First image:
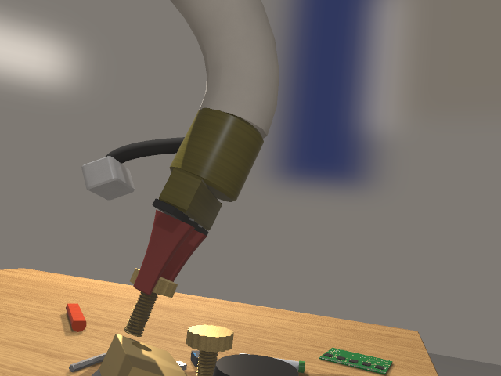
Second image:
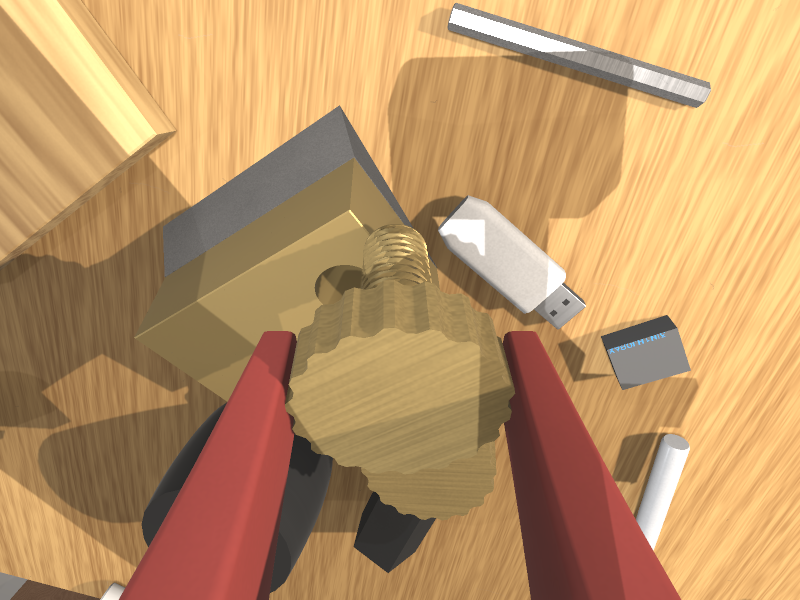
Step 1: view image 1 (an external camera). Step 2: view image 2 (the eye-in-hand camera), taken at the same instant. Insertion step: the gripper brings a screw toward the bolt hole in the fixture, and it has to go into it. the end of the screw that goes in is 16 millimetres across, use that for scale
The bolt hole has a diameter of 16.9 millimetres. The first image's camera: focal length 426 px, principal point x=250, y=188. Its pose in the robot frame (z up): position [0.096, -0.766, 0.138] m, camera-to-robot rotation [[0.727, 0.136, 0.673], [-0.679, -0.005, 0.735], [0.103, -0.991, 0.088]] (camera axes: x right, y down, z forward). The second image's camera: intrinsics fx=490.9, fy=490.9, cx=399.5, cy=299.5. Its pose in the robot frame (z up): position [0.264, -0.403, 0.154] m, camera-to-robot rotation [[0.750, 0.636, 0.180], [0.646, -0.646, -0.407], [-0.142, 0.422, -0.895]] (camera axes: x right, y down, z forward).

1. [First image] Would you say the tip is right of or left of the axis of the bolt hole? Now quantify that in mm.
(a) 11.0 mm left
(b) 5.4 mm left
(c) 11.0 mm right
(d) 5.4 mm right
a

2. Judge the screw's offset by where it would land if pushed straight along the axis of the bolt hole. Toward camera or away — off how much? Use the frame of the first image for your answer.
16.9 mm away from the camera.

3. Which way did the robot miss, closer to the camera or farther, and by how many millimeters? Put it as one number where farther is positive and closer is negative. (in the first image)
+16.9 mm

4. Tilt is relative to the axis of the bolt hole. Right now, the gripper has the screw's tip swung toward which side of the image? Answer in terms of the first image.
Right

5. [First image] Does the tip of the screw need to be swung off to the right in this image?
No.
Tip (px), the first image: x=132, y=333
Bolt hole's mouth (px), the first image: x=141, y=346
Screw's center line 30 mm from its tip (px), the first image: x=147, y=298
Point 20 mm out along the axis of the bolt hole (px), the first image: x=152, y=322
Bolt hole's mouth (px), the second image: x=346, y=289
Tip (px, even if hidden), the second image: x=395, y=250
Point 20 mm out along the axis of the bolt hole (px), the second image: x=342, y=343
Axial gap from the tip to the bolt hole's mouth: 3.3 mm
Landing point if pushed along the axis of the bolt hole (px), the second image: x=395, y=242
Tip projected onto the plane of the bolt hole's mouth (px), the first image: x=130, y=337
